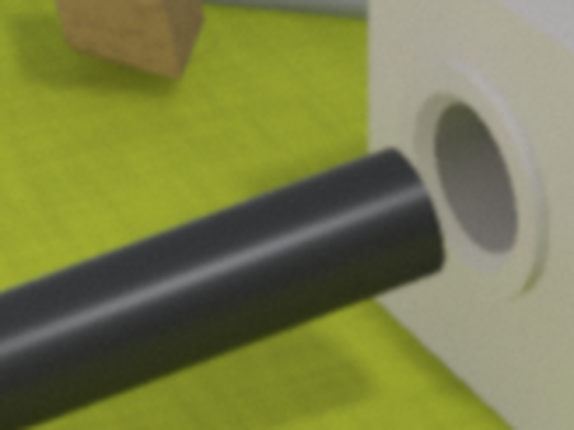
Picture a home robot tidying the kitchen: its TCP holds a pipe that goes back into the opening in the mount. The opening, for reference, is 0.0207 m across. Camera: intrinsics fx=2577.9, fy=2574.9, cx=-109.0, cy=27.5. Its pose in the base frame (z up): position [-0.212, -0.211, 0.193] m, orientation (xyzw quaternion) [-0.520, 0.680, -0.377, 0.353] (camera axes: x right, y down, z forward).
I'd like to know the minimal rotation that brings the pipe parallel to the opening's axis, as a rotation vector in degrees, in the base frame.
[8, 1, 5]
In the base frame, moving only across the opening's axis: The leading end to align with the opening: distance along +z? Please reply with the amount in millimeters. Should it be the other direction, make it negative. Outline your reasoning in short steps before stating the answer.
Move toward the bottom of the picture ≈ -1.5 mm, along [-0.59, -0.10, -0.80]
Move to the far side ≈ 0.7 mm, along [0.79, 0.13, -0.60]
z: -1.5 × -0.8 + 0.7 × -0.6 = 0.8 mm
Answer: 0.8
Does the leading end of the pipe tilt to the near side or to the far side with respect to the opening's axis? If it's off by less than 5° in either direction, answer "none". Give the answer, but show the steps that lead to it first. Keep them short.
If it were straight, the pipe would be seen about 63° from end-on
It's seen about 72° from end-on
Its tail end leans 72 - 63 = 9° to the far side, so its leading end points to the near side
Answer: near side
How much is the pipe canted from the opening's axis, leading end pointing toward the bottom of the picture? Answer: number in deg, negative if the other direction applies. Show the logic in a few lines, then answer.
Leading end at (412, 210)
50 mm back along its center line: (57, 343)
If it were straight, that would be at (63, 317)
The difference has a component of 24.3 px toward the bottom of the picture
At about 8.03 px/mm, that's 24.3 / 8.03 = 3.0 mm
Its tail end leans asin(3.0 / 50) = 3° that way, so its leading end points toward the top of the picture
Answer: -3
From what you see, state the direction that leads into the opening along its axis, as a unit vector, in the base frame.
[0.17, -0.99, 0.00]
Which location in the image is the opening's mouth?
(463, 182)
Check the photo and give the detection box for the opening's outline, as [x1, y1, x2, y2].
[421, 106, 508, 257]
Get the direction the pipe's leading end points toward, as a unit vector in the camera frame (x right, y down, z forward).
[0.93, -0.33, 0.16]
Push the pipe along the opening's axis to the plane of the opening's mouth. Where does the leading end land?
(469, 192)
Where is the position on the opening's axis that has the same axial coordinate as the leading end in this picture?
(406, 200)
